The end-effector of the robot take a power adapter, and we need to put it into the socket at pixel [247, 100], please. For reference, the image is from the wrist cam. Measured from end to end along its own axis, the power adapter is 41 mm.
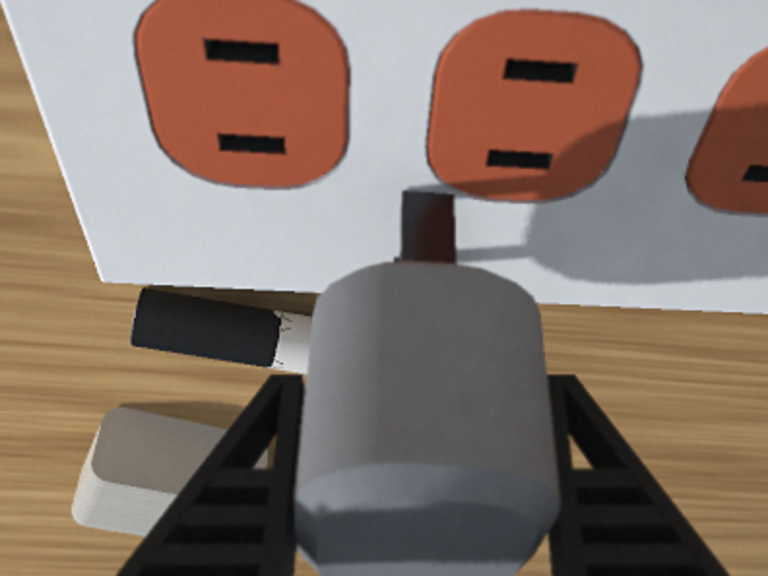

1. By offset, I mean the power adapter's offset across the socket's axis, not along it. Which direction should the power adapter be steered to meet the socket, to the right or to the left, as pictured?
It should be steered to the left.
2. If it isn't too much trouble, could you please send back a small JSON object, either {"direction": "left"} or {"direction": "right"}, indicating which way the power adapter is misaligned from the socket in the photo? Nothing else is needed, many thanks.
{"direction": "right"}
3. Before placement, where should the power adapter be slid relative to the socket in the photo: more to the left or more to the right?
It should be slid more to the left.
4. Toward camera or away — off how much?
18.0 mm away from the camera.
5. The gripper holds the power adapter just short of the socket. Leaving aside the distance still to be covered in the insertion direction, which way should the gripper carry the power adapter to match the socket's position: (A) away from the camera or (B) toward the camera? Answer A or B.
B
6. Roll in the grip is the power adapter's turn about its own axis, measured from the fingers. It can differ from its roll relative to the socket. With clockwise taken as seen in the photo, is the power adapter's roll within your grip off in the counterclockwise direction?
No
